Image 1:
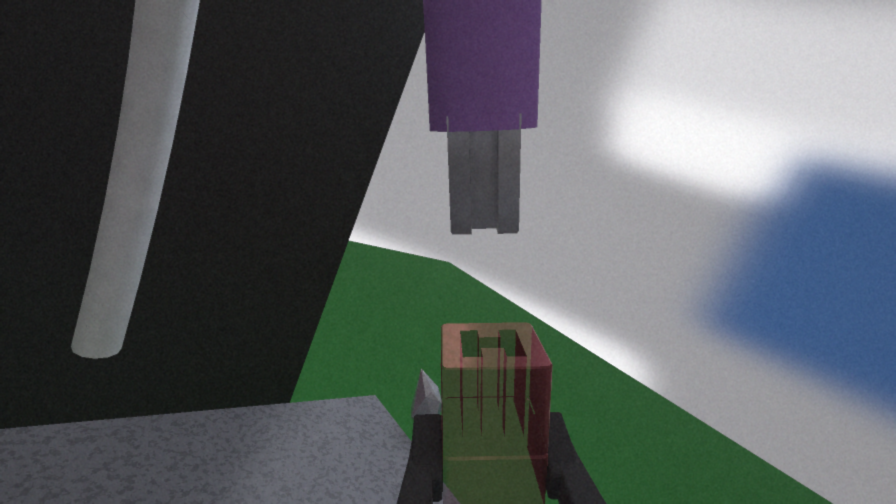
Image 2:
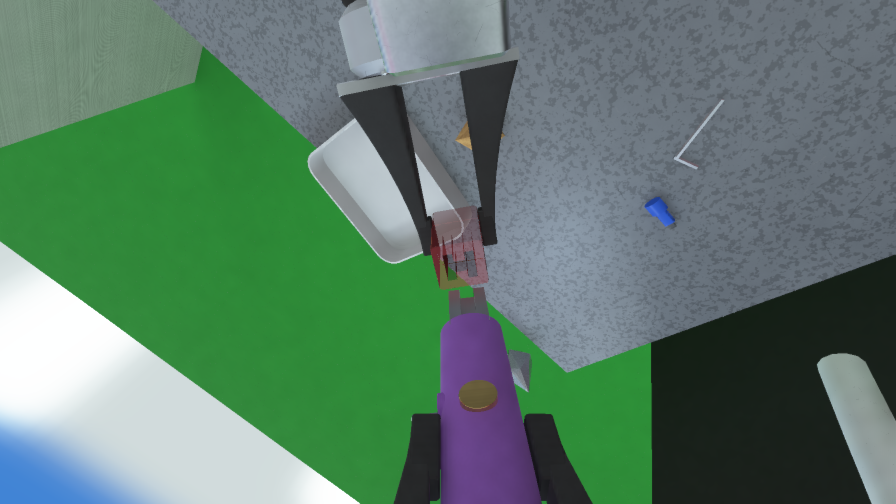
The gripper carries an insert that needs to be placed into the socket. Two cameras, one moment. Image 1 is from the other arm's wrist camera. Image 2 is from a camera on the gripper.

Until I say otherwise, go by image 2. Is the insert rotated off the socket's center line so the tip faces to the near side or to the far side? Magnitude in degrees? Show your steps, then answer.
If it were straight, the insert would be seen about 38° from end-on
It's seen about 32° from end-on
Its tail end leans 38 - 32 = 6° to the near side, so its tip points to the far side
Answer: 6 degrees to the far side

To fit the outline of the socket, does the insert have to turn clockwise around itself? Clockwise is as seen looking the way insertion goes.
no

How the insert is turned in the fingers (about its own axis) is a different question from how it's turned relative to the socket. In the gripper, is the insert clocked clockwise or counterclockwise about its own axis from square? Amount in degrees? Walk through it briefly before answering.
Across its tip, its midline runs from (451, 304) to (484, 301)
Square in the fingers, that would run from (451, 303) to (484, 303)
So it's rolled about 7° counterclockwise
Answer: 7 degrees counterclockwise

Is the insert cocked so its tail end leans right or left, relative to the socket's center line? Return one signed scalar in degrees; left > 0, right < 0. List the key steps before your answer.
Tip at (467, 303)
50 mm back along its center line: (477, 387)
If it were straight, that would be at (475, 398)
The difference has a component of 2.7 px right
At about 3.13 px/mm, that's 2.7 / 3.13 = 0.9 mm
Its tail end leans asin(0.9 / 50) = 1° that way, so its tip points left
Answer: -1
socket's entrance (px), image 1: (491, 342)
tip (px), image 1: (483, 225)
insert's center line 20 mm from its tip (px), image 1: (483, 137)
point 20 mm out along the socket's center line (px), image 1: (492, 266)
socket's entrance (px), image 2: (460, 266)
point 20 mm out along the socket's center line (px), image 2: (461, 290)
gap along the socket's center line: 30.0 mm
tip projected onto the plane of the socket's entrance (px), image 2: (464, 265)
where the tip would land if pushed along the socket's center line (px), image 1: (482, 342)
